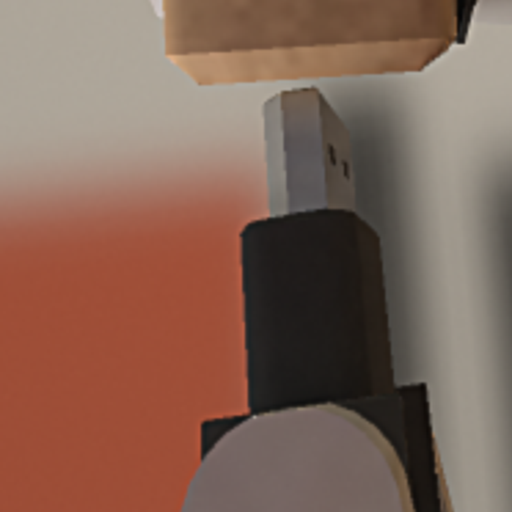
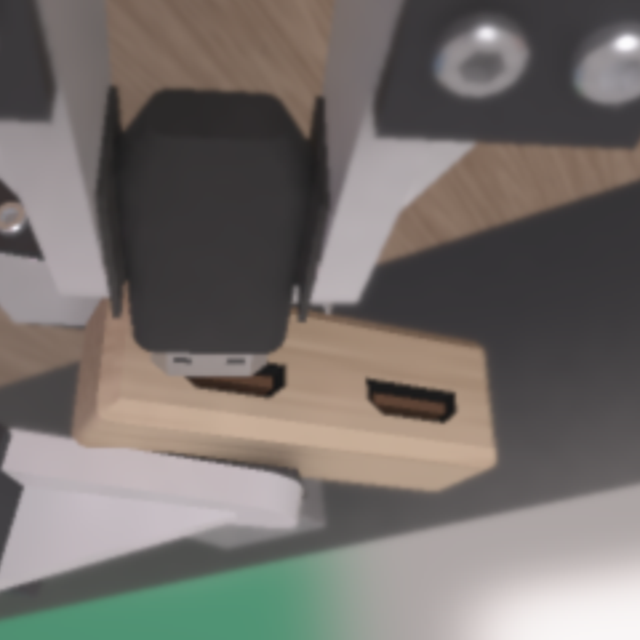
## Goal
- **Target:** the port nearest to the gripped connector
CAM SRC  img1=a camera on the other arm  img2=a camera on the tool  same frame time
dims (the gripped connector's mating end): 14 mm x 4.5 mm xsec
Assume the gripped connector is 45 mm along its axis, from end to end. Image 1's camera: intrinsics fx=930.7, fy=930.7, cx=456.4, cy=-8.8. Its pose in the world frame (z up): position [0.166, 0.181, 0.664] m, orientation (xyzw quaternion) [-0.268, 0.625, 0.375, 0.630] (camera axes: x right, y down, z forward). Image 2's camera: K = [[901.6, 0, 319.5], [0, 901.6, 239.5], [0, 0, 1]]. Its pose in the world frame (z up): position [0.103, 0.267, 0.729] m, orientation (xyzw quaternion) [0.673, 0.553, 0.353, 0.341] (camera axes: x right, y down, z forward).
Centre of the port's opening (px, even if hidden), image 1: (311, 71)
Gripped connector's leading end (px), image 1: (306, 113)
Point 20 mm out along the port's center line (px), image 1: (326, 313)
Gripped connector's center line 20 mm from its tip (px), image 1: (327, 385)
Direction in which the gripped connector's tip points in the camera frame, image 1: [-0.13, -0.92, 0.36]
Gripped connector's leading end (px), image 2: (209, 360)
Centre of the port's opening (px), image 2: (233, 374)
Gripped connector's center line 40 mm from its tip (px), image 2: (216, 150)
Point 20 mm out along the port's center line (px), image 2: (299, 313)
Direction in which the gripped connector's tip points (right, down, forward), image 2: [-0.12, 0.56, 0.82]
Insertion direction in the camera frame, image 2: [-0.43, 0.45, 0.78]
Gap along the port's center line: 3.1 mm
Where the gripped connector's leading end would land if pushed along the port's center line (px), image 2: (200, 368)
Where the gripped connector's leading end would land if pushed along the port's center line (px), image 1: (303, 73)
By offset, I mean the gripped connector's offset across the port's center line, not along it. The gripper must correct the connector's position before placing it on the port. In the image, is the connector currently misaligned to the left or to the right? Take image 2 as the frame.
To the left
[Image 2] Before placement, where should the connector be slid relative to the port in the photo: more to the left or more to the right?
It should be slid more to the right.
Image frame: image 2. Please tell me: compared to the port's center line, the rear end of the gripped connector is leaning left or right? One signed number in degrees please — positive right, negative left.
-19
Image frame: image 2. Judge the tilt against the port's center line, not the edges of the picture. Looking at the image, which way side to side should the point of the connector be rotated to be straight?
Left
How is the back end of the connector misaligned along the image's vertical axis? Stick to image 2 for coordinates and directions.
Tilted up
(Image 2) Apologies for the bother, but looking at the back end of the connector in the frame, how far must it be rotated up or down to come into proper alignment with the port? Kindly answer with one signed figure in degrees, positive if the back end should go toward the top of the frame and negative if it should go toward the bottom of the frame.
-4°
